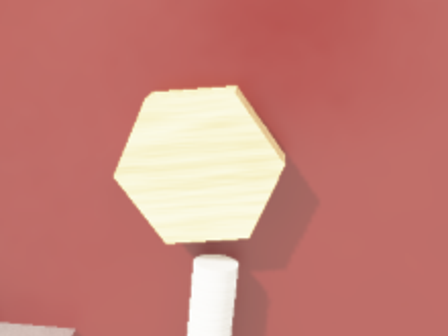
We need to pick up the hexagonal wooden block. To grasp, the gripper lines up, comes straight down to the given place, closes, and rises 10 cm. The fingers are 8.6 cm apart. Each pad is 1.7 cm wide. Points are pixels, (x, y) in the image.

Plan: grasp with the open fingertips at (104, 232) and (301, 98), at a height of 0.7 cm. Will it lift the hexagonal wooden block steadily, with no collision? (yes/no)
yes
